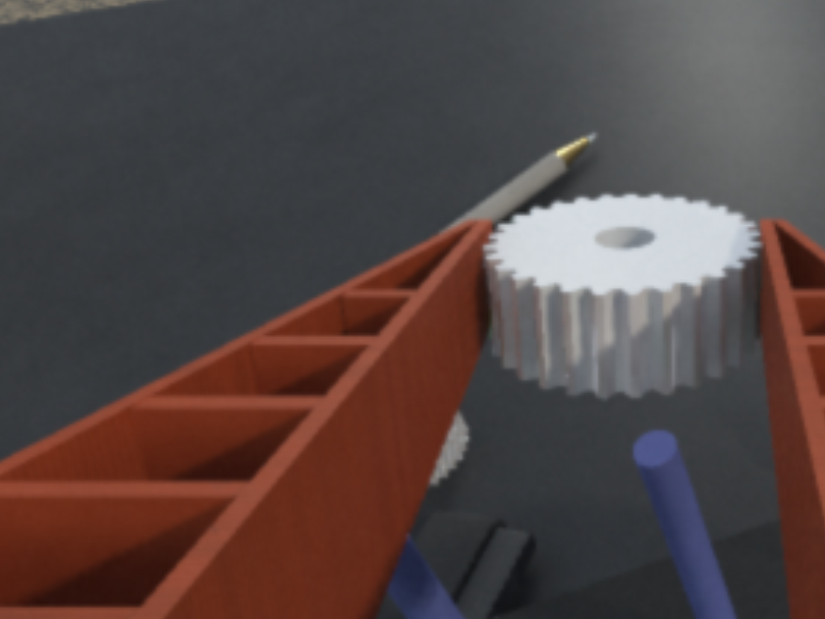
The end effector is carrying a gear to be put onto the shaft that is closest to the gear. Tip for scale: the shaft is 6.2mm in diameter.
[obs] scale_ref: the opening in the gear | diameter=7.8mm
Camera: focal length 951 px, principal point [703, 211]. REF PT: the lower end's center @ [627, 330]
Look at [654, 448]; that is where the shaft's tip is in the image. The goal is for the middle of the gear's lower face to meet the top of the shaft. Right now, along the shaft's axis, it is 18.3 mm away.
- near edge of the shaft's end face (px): [660, 464]
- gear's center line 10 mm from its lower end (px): [625, 259]
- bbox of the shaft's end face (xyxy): [632, 430, 676, 466]
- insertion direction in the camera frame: [0.20, 0.78, 0.59]
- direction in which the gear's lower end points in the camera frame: [0.00, 0.94, 0.33]
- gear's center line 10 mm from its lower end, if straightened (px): [607, 273]
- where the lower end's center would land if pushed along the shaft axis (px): [659, 420]
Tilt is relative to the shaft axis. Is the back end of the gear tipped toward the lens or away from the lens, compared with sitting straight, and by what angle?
Away from the lens, 14°
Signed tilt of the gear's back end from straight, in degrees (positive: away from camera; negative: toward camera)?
+14°
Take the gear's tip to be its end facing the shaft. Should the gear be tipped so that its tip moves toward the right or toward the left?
Its tip should move toward the right.
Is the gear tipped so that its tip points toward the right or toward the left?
Its tip points toward the left.
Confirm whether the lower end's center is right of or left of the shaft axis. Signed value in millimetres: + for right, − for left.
1.8
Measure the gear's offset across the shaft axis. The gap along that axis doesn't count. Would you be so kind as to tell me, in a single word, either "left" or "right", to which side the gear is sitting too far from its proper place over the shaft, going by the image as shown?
right
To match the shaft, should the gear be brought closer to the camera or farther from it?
Closer
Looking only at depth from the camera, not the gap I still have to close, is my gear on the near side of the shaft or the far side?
It's on the far side.
